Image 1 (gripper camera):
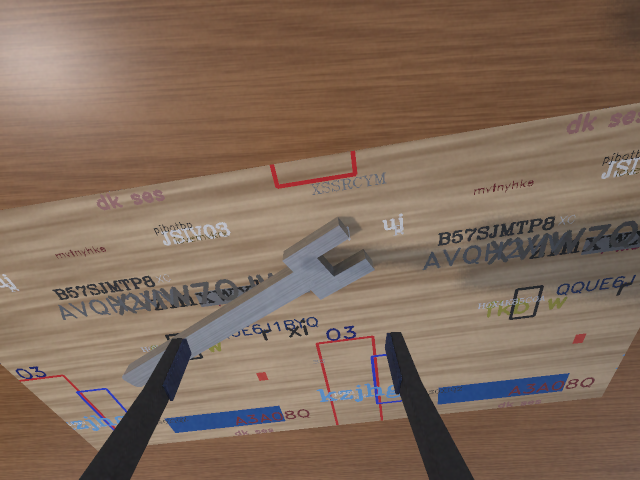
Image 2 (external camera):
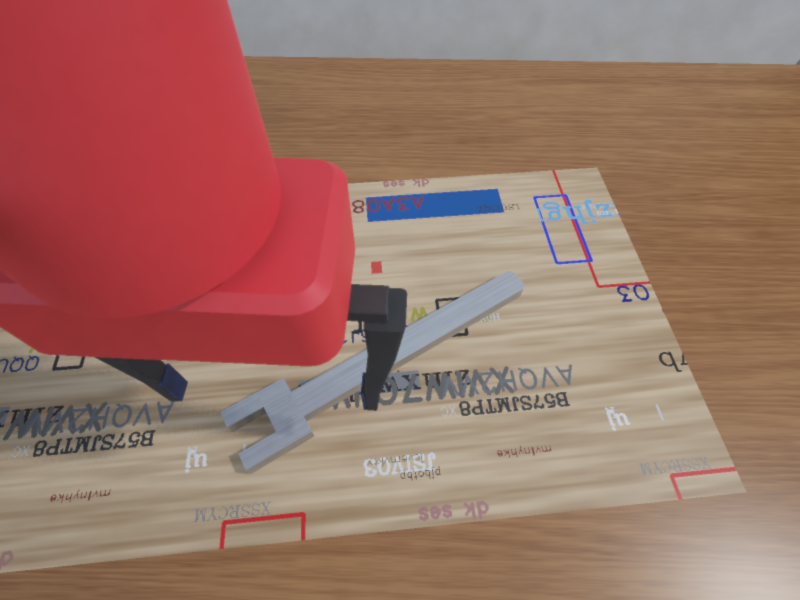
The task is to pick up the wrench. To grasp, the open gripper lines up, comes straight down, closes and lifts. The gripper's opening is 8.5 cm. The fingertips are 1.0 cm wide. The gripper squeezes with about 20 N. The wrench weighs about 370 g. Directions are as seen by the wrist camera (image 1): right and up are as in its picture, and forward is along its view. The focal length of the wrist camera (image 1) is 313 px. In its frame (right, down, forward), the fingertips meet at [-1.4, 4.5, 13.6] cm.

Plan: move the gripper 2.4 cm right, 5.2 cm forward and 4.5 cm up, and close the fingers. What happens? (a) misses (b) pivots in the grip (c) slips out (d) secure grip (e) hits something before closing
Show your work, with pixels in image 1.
Open fingertips: [264, 241] and [406, 237]
Their height above the table: 0.6 cm
Way in: clear.
The fingers overlap it by 0.5 cm from their tips.
Width at the pads: 2.3 cm
Once gripped, the pads press on it about 20° from head-on.
Weight: about 370 g
Center of mass: [238, 314], 8.3 cm horizontally from the middle of where it's gripped
That's more twist than the pads can resist.
Answer: b

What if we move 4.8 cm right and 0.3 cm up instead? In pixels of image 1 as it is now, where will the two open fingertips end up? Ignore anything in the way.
[299, 339] and [495, 333]

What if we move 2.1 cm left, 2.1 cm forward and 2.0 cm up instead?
[166, 292] and [335, 287]

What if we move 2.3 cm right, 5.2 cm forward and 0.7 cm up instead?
[264, 304] and [406, 300]

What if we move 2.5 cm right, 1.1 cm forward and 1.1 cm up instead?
[252, 314] and [433, 309]

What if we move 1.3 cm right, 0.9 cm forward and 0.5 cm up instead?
[226, 328] and [409, 323]

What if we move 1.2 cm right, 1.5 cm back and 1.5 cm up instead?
[204, 319] and [425, 313]

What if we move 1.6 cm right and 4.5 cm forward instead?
[250, 319] and [397, 315]

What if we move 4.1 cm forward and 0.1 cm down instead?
[219, 323] and [370, 318]
